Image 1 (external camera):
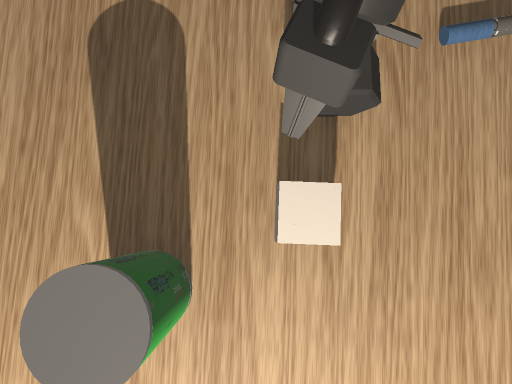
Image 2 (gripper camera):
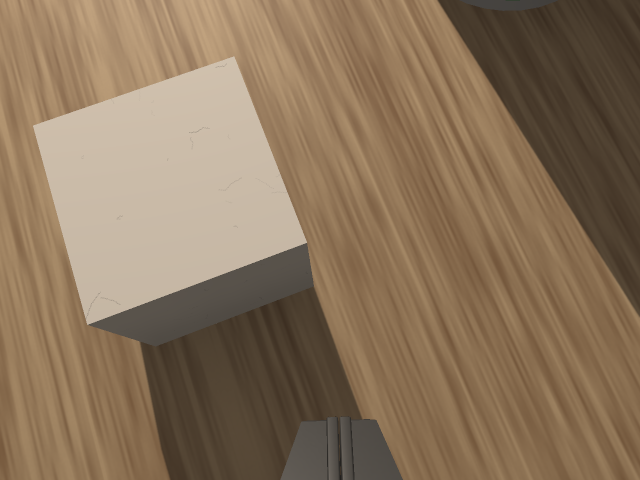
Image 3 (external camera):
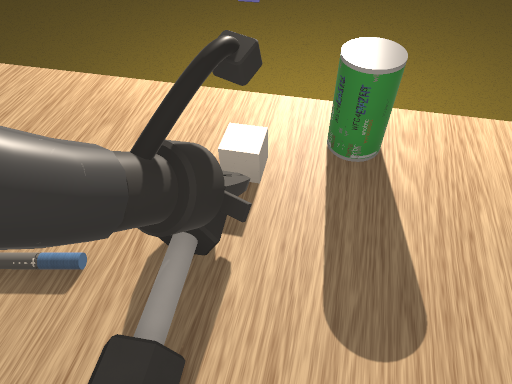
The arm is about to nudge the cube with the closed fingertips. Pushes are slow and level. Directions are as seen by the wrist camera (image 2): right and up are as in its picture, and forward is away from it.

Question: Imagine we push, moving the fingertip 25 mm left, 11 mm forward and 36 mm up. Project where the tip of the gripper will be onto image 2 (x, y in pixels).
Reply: [215, 249]

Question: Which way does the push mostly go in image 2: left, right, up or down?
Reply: up

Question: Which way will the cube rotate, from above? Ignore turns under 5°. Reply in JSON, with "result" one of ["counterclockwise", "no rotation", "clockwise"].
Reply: {"result": "no rotation"}

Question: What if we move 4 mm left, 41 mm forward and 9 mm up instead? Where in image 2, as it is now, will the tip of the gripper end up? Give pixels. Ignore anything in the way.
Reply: [317, 350]

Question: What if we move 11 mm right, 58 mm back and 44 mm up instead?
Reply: [477, 177]
